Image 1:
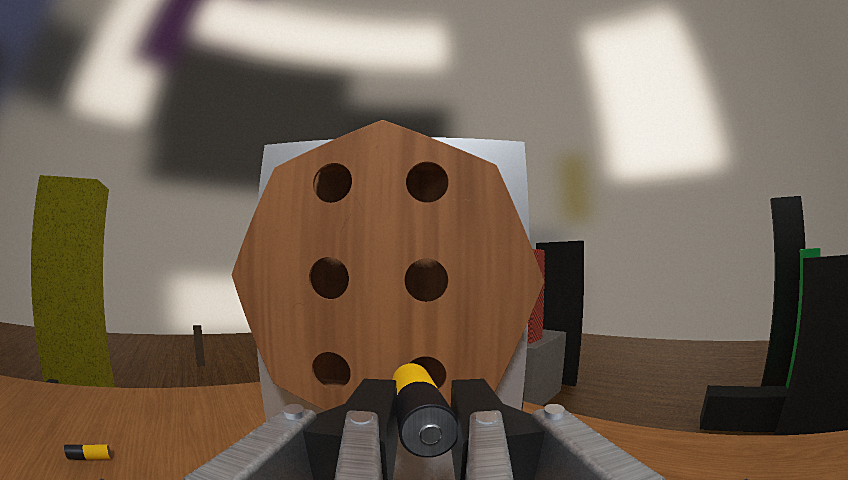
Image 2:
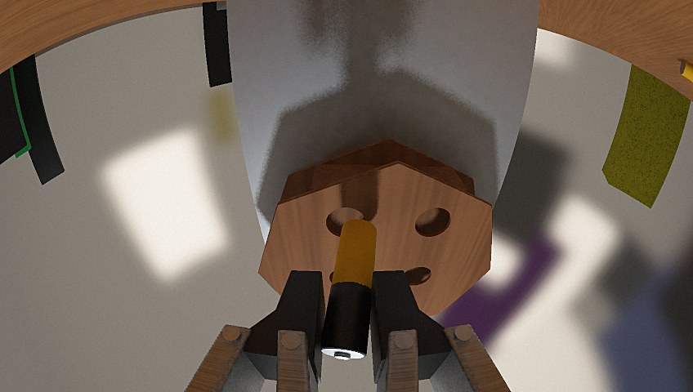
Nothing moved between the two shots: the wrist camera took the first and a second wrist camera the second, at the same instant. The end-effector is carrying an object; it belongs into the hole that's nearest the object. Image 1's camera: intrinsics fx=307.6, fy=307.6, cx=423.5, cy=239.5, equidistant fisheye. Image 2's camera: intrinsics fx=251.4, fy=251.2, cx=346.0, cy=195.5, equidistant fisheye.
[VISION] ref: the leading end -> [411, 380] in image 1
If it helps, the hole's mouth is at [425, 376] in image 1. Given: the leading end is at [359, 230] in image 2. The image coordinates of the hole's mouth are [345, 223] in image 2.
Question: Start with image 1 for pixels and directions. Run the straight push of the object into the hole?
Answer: Not yet. Tilt the object's rear end 7° left and 8° to the far side, pivoting on its leading end. Shift the object 5.5 mm right. Then guide it straight in.
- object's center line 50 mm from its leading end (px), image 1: [430, 432]
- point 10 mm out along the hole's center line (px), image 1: [425, 385]
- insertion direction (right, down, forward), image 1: [0.00, 0.07, 1.00]
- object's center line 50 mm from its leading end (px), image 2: [342, 354]
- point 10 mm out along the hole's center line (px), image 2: [345, 239]
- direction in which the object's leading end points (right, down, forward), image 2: [0.13, -0.66, 0.74]
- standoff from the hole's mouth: 4.8 mm
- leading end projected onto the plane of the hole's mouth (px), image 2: [358, 222]
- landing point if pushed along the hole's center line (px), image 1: [411, 376]
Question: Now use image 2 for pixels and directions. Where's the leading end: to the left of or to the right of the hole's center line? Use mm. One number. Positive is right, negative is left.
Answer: 5.5
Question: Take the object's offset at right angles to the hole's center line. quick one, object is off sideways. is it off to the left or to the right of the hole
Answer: to the right
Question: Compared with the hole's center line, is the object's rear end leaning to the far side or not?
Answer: yes
